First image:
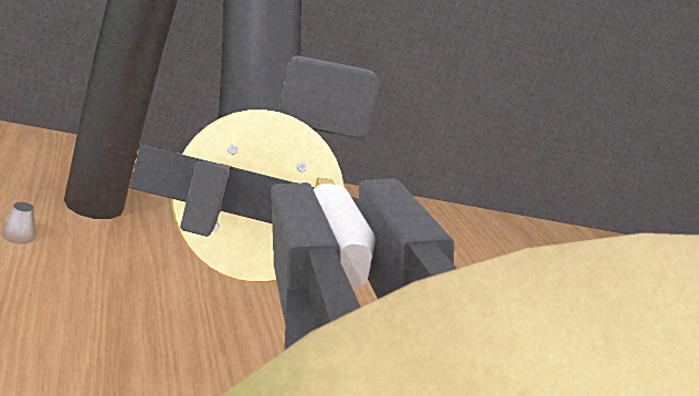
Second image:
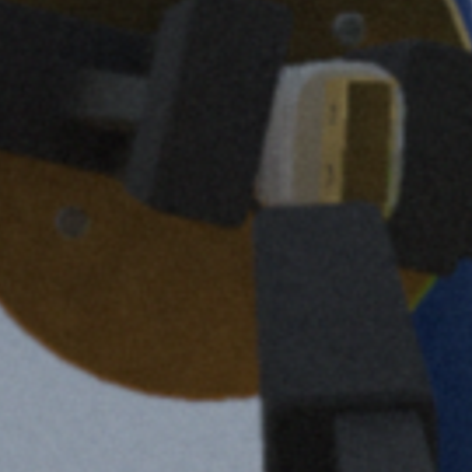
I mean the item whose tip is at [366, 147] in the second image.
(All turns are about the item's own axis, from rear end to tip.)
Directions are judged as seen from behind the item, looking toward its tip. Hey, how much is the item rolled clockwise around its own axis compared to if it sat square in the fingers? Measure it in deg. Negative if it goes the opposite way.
10.0
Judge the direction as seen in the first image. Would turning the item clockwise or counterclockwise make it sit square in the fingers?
Counterclockwise
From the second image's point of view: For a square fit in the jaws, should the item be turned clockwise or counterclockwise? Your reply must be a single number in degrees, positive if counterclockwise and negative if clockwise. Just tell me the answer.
-10.0
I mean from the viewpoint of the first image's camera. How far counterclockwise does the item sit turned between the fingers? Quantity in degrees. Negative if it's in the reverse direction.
-10.0
